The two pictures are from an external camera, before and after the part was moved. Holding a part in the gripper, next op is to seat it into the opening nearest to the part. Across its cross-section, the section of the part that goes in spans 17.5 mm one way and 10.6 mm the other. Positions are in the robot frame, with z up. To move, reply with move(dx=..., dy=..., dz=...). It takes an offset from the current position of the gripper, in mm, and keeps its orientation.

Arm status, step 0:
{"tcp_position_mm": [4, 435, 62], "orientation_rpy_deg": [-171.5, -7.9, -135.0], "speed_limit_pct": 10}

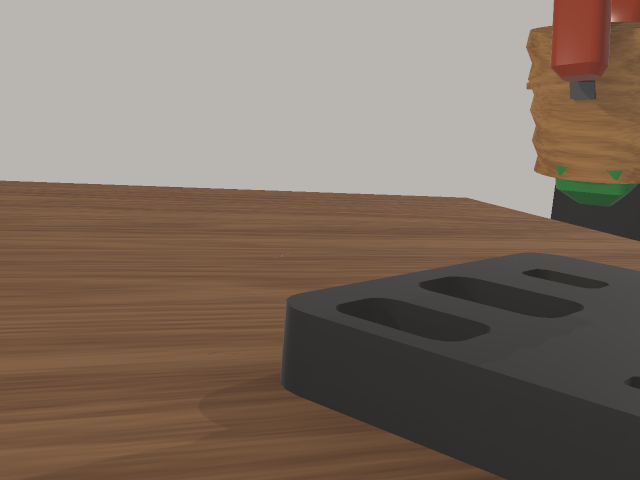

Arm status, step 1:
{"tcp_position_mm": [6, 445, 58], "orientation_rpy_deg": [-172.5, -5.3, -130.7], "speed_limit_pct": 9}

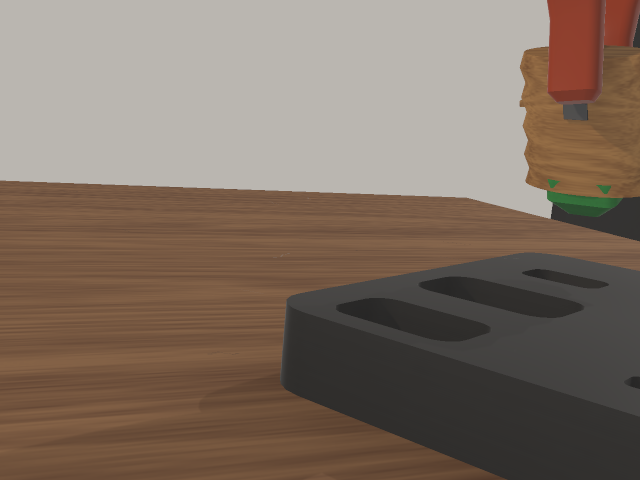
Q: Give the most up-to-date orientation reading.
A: [-172.5, -5.3, -130.7]
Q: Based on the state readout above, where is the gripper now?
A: [6, 445, 58]
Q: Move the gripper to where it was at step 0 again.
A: move(dx=-2, dy=-10, dz=4)
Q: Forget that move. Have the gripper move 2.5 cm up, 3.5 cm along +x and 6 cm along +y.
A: move(dx=35, dy=60, dz=25)
